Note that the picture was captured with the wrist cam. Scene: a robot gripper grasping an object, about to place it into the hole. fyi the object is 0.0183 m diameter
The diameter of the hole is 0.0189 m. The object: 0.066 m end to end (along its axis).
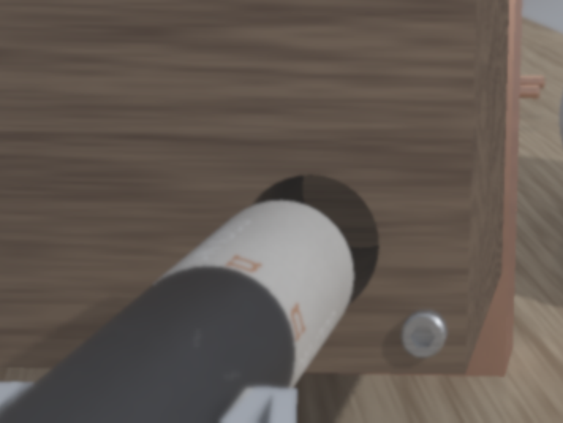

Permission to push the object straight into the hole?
Yes. It's lined up and straight, so slide it straight in.

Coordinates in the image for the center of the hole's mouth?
(308, 246)

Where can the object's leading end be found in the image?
(279, 275)

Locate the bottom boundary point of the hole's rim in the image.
(307, 318)

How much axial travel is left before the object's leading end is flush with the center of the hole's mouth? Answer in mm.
12.1 mm

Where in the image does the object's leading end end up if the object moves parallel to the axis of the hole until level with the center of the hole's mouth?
(307, 244)
